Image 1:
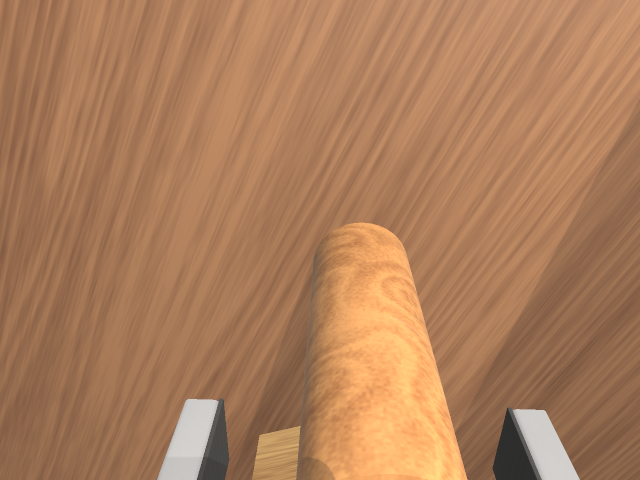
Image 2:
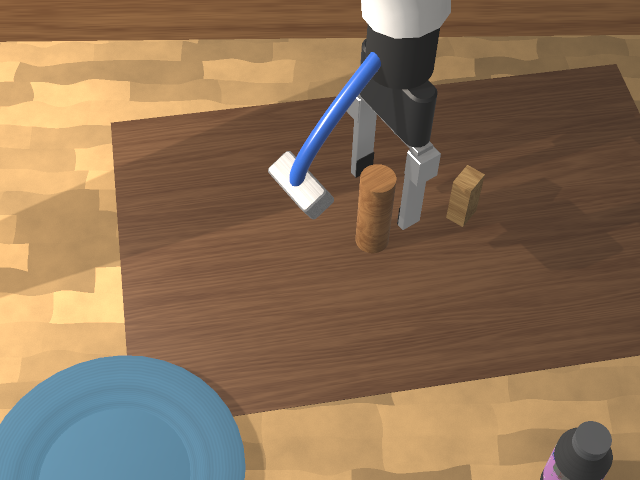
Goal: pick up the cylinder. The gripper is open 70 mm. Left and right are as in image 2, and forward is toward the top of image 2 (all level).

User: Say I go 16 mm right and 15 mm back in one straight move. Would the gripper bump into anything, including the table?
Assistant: Yes.
